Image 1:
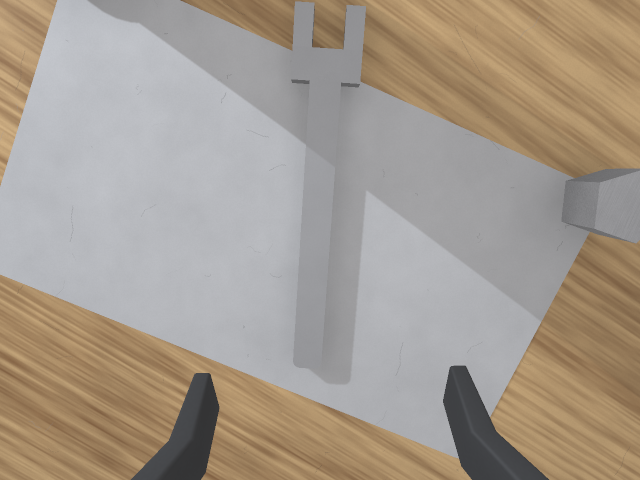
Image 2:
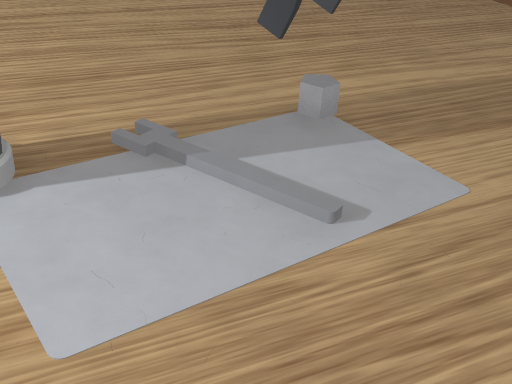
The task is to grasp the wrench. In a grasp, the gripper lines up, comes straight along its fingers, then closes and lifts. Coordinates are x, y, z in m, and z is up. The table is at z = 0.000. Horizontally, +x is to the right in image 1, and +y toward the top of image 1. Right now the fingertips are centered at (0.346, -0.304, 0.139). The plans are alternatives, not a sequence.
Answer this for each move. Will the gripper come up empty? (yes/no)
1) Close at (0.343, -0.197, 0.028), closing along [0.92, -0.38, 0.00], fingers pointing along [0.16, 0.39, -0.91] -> yes
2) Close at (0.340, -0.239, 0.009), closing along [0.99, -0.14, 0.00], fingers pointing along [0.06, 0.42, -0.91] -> no
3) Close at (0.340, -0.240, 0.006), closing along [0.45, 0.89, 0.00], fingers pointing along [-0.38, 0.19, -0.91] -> yes
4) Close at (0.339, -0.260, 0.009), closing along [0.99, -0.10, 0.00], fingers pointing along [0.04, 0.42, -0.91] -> no
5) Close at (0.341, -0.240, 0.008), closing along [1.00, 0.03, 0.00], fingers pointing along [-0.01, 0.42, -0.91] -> no
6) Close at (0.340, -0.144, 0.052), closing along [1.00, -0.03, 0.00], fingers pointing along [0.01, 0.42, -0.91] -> yes
